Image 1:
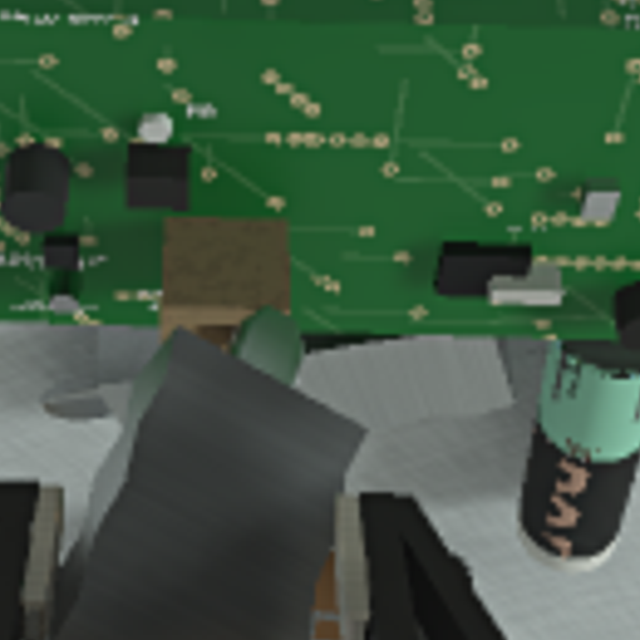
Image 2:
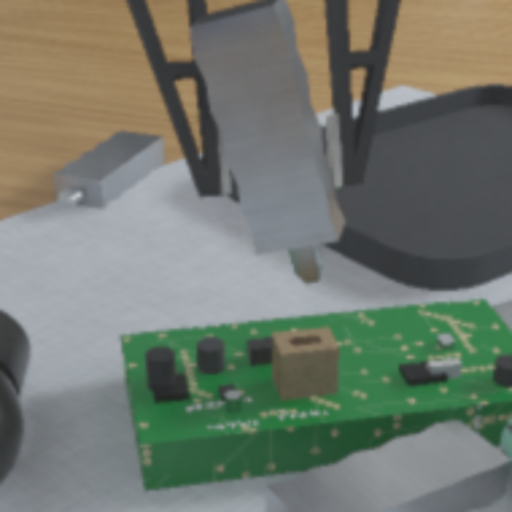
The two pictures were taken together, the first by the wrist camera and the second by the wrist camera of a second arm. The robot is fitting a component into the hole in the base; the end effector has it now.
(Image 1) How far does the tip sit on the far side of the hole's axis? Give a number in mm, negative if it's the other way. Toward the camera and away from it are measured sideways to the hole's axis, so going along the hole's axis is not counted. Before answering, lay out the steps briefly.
Image 1: tip at (278, 316), hole at (224, 335)
Image 2: tip at (312, 281), hole at (305, 340)
Let g be the gap along the axis, d the offset away from image 1's camera, and s the offset to the right in image 1
s ≈ 5.4 mm
In image 1 it looks -1.9 mm out along the axis: 0.81 g + 0.58 d - 0.01 s = -1.9
In image 2 it looks 13.6 mm out along the axis: 0.87 g - 0.47 d + 0.13 s = 13.6
Solving: g = 7.5 mm, d = -13.6 mm
Answer: -13.6

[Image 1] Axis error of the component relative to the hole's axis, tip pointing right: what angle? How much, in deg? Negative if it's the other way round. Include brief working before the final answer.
Tip at (278, 316)
30 mm back along its center line: (188, 580)
If it were straight, that would be at (280, 610)
The difference has a component of 92.5 px left
At about 12.13 px/mm, that's 92.5 / 12.13 = 7.6 mm
Its back end leans asin(7.6 / 30) = 15° that way, so its tip points right
Answer: 15

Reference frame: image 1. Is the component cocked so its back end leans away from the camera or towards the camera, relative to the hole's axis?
towards
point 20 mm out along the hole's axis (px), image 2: (306, 258)
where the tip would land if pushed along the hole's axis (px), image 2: (311, 310)
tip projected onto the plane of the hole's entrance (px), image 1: (277, 255)
